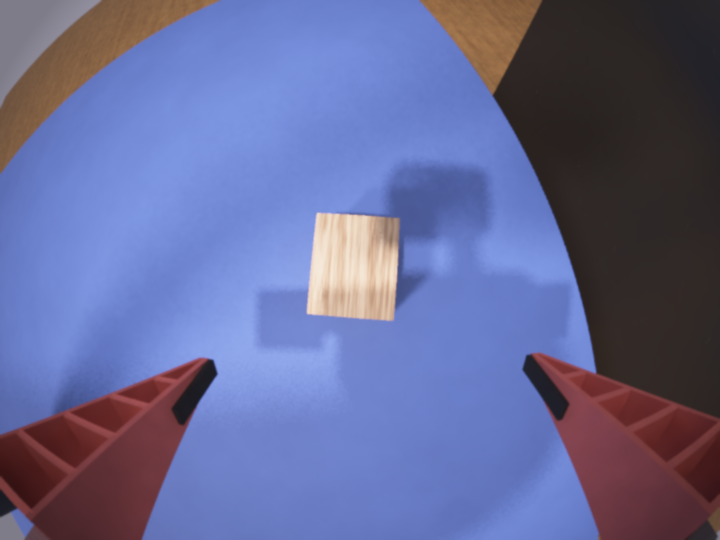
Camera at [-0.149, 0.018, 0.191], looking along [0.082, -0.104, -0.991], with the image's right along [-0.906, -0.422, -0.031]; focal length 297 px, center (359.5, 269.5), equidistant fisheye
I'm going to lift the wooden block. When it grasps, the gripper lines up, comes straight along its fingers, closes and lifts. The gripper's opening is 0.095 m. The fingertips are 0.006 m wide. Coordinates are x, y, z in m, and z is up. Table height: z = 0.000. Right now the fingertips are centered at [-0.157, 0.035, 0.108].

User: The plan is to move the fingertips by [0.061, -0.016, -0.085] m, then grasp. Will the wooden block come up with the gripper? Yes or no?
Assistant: No
